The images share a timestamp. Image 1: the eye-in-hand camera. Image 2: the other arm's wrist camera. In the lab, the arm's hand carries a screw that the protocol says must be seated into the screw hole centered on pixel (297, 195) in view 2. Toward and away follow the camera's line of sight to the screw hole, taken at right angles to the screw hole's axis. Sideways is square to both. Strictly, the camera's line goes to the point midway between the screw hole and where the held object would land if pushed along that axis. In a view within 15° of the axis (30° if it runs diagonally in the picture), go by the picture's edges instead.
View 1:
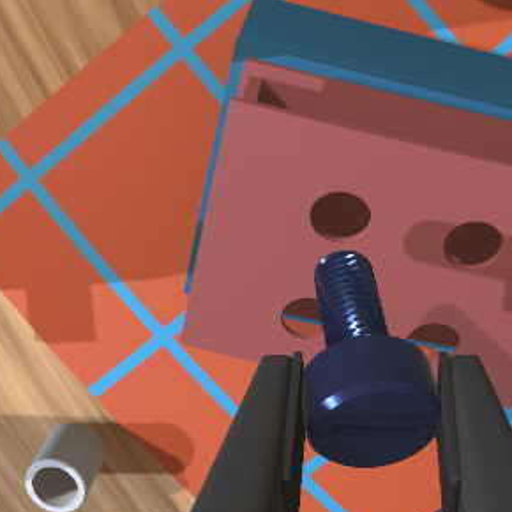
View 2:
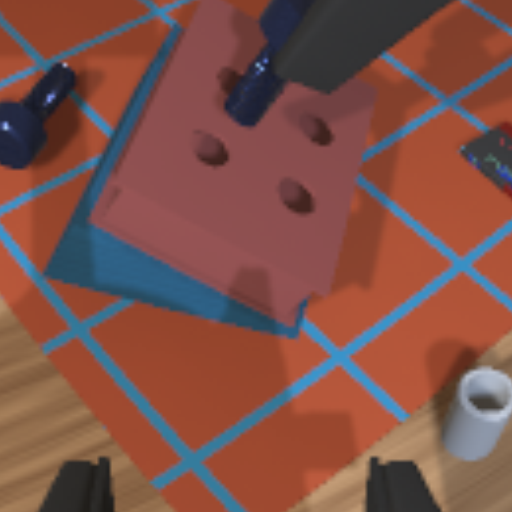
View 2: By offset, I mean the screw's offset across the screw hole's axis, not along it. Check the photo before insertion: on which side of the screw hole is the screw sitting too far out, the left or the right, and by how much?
The left, 28.5 mm
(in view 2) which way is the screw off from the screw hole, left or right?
left
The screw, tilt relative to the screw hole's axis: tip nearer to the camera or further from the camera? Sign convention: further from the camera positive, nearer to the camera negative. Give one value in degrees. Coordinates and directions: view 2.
-10
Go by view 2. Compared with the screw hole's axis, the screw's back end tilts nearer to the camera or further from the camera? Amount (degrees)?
10 degrees further
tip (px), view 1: (342, 271)
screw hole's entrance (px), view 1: (309, 319)
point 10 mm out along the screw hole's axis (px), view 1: (306, 347)
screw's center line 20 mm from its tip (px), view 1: (357, 340)
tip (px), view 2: (240, 113)
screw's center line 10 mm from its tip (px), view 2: (258, 89)
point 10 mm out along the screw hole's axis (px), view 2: (313, 178)
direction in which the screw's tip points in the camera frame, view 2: [-0.49, 0.71, 0.51]
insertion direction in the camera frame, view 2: [-0.44, 0.62, 0.65]
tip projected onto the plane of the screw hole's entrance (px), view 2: (215, 146)
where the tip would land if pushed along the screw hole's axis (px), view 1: (345, 223)
